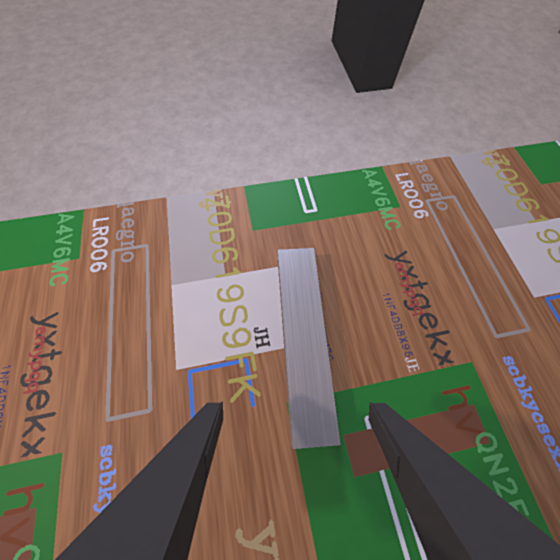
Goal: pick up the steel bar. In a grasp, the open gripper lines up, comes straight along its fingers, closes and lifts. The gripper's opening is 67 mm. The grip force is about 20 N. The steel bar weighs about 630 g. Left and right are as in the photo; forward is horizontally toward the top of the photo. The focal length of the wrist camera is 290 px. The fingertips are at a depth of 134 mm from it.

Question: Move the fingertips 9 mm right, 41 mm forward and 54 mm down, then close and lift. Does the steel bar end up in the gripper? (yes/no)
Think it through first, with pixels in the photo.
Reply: Open fingertips: [253, 345] and [350, 345]
Their height above the table: 16 mm
Way in: clear.
The fingers overlap it by 9 mm from their tips.
Width at the pads: 28 mm
Once gripped, the pads press on it head-on.
Weight: about 630 g
Center of mass: [303, 337]
The pads can hold that.
Answer: yes

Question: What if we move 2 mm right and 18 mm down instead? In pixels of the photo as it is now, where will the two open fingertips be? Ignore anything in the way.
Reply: [232, 410] and [361, 410]
